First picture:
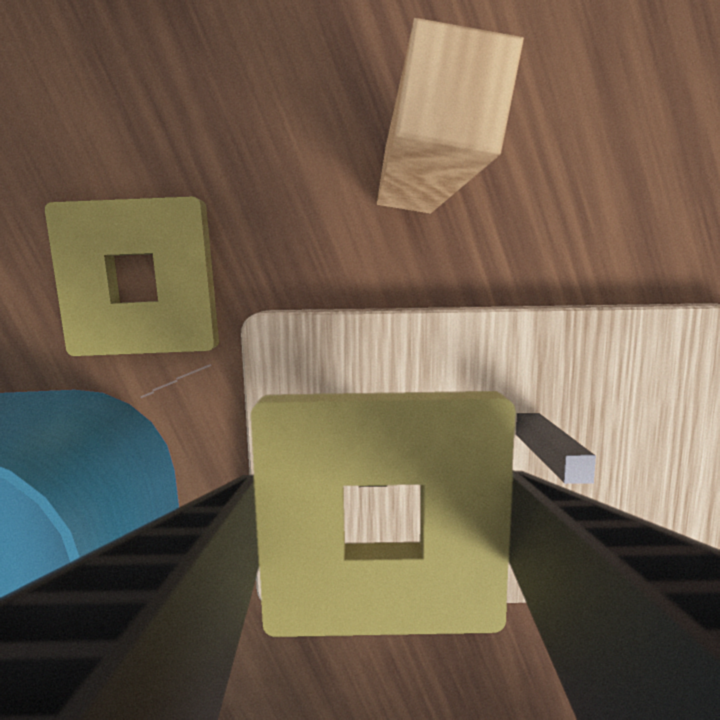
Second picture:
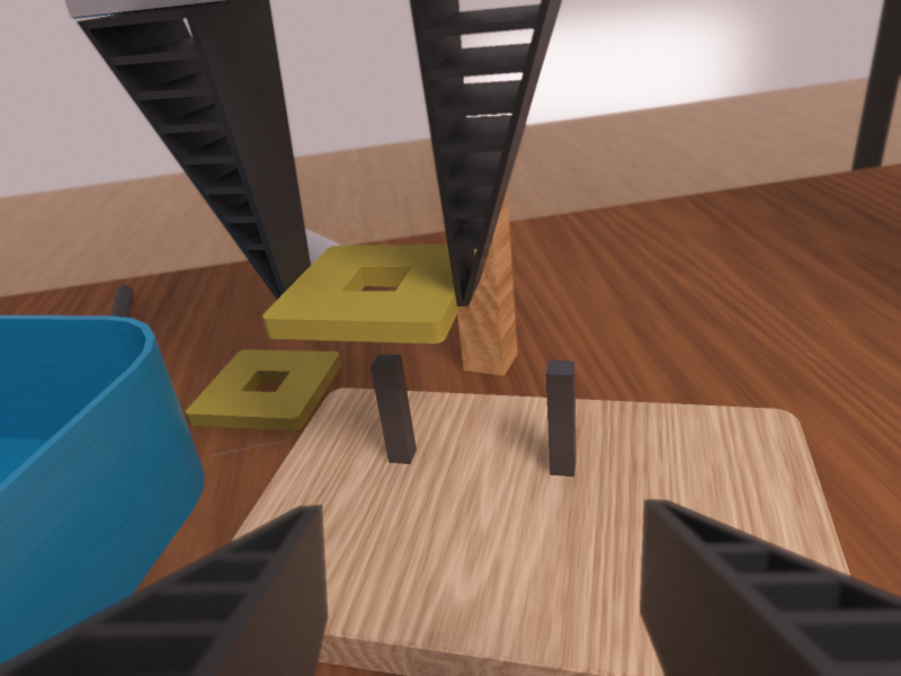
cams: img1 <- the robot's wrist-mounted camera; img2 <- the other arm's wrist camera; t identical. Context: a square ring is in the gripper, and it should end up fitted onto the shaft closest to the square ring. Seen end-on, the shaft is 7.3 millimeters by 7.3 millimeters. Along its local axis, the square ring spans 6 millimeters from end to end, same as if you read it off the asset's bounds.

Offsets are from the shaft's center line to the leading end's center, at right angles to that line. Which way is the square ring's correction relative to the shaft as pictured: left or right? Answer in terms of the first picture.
Left
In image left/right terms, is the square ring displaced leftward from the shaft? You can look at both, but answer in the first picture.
No
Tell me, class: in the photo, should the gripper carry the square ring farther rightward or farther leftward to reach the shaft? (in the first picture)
It should carry it farther leftward.
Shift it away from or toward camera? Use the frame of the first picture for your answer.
Away
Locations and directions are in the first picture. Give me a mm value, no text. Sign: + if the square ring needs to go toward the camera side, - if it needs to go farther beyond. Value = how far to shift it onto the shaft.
-1.4
